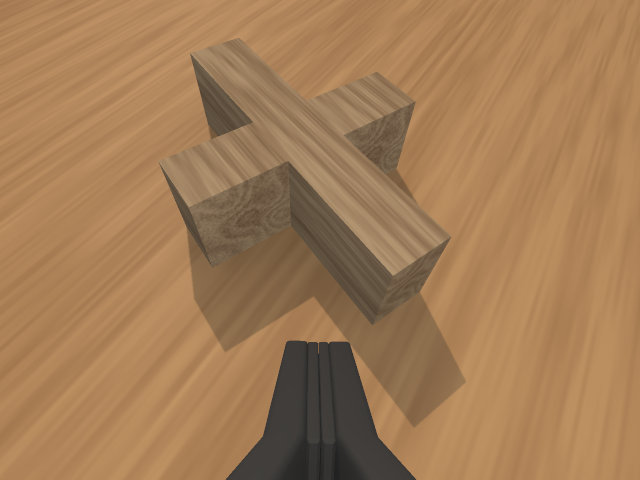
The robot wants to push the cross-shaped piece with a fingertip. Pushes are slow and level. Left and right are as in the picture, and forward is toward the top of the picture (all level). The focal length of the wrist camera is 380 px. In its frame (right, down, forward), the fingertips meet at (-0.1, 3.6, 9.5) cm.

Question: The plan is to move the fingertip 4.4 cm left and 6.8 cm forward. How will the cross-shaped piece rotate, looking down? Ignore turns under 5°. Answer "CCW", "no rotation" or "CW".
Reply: CW

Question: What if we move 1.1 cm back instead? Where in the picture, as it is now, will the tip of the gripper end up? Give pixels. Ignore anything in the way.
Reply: (316, 430)

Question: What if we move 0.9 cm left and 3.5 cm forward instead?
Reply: (288, 262)
